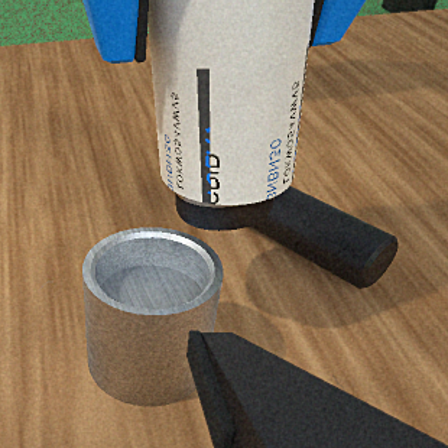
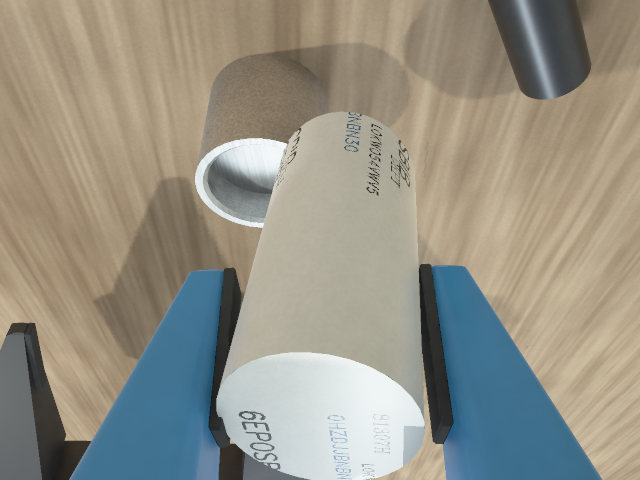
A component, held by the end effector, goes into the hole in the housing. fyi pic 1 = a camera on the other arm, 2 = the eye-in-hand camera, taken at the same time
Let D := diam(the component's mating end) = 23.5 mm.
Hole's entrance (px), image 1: (152, 267)
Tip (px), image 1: (223, 208)
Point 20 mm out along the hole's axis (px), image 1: (156, 191)
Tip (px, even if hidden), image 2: (349, 156)
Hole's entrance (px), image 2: (261, 186)
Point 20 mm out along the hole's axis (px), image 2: (255, 251)
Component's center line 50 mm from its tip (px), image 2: (329, 338)
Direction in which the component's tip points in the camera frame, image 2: [0.10, -0.71, 0.70]
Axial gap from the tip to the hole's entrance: 3.9 mm
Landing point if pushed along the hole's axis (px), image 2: (349, 144)
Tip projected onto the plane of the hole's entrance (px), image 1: (221, 221)

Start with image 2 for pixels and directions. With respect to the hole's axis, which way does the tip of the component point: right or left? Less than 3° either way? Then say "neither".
Right

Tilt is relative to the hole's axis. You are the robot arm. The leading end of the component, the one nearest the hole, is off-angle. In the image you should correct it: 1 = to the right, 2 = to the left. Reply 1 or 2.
2

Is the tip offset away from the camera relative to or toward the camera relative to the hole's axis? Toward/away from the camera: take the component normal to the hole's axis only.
Toward

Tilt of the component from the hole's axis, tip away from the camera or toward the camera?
Away

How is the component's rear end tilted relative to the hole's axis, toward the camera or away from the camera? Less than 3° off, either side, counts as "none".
Toward

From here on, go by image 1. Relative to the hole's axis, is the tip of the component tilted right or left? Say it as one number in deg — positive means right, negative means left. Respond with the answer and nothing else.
7.4
